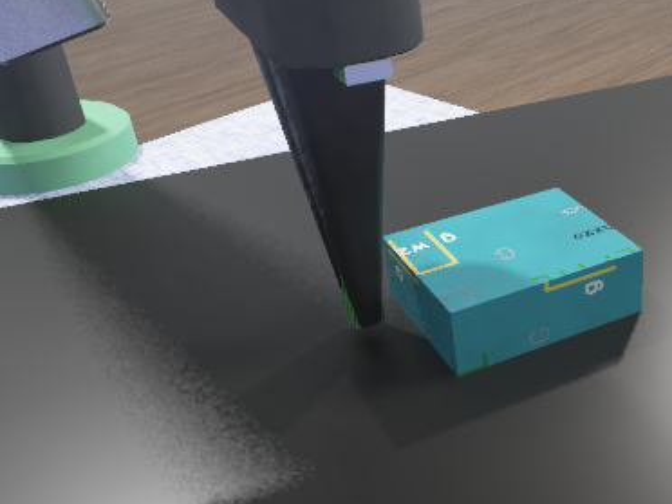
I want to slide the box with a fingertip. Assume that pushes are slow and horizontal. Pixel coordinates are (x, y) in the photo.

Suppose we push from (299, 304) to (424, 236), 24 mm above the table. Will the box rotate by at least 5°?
Yes
